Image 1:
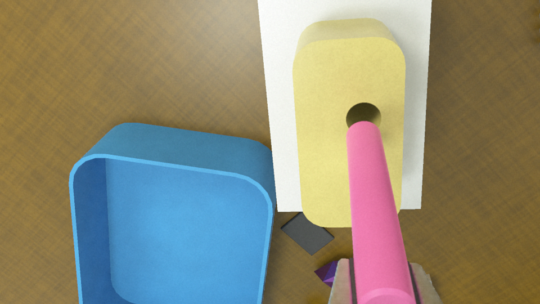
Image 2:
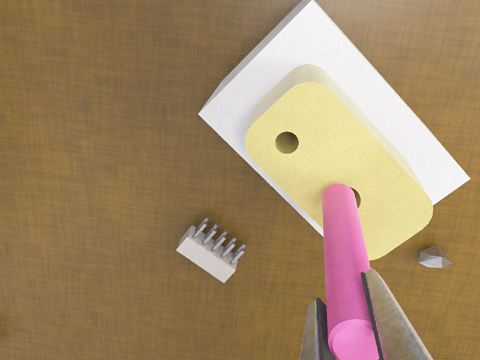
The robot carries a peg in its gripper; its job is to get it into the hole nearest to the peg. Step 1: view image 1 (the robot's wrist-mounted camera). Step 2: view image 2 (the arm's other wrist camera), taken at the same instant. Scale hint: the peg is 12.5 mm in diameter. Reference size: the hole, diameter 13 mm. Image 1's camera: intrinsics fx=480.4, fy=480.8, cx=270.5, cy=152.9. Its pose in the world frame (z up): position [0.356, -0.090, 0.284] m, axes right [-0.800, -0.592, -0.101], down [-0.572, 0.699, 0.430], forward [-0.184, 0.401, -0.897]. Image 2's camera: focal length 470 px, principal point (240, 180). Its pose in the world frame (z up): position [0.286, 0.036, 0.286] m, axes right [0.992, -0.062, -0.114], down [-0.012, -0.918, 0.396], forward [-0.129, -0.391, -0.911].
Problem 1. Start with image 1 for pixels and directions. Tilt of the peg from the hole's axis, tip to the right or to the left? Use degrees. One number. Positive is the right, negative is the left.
1
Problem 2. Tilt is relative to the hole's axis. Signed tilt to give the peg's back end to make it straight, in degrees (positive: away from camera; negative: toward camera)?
-3°
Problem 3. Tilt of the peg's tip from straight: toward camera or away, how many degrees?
Toward, 3°
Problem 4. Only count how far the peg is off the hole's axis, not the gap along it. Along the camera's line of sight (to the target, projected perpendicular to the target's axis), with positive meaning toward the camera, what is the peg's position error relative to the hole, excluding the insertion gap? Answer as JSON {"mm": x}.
{"mm": -4.5}
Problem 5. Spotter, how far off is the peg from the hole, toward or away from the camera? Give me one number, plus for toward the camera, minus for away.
-4.5 mm
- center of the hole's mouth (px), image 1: (363, 118)
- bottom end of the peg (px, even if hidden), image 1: (363, 135)
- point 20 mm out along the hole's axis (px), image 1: (367, 140)
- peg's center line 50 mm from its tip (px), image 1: (374, 216)
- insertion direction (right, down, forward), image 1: [0.10, -0.43, 0.90]
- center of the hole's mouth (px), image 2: (344, 201)
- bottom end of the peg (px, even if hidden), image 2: (338, 197)
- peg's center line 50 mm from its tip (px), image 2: (346, 264)
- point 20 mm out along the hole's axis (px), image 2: (349, 225)
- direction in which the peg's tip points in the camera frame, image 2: [0.14, -0.35, 0.93]
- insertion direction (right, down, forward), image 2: [0.11, -0.40, 0.91]
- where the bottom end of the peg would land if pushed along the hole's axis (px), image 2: (337, 192)
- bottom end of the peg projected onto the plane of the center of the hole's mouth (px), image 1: (362, 130)
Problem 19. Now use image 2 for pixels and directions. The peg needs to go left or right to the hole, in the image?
Right
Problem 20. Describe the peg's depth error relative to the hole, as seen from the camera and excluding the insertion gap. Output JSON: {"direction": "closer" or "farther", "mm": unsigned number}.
{"direction": "closer", "mm": 4.2}
